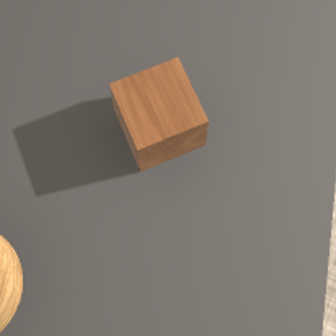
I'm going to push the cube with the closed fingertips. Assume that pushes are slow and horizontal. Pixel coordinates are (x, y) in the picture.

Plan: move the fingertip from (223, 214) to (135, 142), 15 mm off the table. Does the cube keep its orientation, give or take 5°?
No
